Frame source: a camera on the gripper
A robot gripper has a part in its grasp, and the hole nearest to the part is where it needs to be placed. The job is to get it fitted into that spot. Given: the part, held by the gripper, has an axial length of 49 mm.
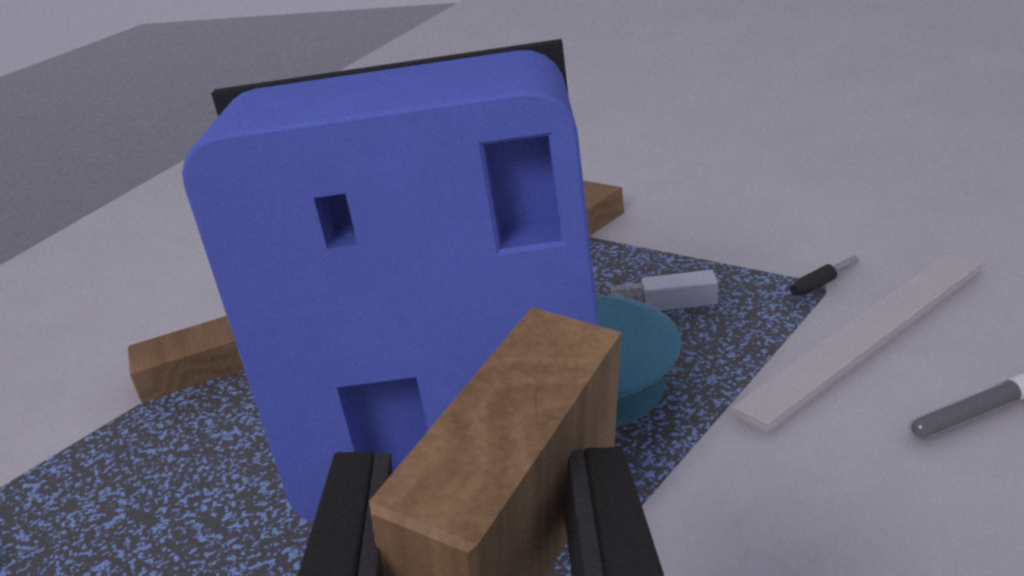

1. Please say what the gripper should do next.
Swing the part's tail end 29° to the right and 3° toward the viewer, pivoting on its tip. Twist it 8° anticlockwise, as seen from its tail end. Move the part 6 mm to the left. Then guide it straight in.
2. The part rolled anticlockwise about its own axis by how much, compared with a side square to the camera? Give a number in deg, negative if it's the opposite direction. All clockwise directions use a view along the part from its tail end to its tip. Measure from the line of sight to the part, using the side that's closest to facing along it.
+25
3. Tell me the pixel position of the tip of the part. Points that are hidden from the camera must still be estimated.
[576, 383]
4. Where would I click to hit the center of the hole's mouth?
[523, 195]
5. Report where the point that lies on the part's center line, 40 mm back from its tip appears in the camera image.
[461, 550]
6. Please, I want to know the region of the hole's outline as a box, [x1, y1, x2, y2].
[483, 137, 562, 250]
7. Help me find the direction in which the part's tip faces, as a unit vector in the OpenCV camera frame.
[0.46, -0.51, 0.73]
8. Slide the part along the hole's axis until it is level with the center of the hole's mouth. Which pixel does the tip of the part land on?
[547, 191]
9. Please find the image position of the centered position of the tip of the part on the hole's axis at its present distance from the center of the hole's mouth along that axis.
[540, 389]
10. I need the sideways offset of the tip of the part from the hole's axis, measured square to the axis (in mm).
6 mm
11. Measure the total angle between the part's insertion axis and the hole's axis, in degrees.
29°
